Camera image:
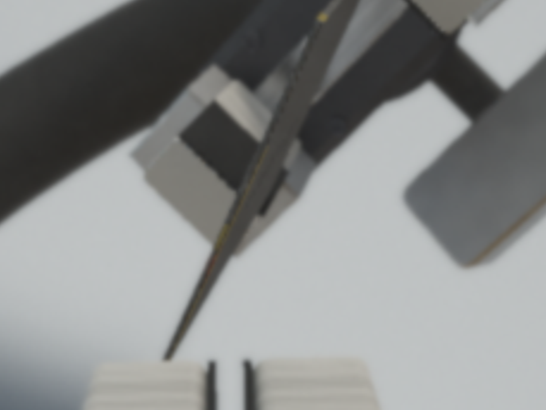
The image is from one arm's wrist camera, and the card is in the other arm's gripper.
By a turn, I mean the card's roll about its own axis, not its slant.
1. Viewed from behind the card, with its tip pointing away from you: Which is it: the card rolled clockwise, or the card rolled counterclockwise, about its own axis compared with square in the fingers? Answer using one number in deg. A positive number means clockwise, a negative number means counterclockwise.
19.0

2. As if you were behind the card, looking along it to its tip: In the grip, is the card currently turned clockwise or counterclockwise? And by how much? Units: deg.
clockwise, 19.0 degrees

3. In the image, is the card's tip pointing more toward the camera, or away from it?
toward

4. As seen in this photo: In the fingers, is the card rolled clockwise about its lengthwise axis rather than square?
no
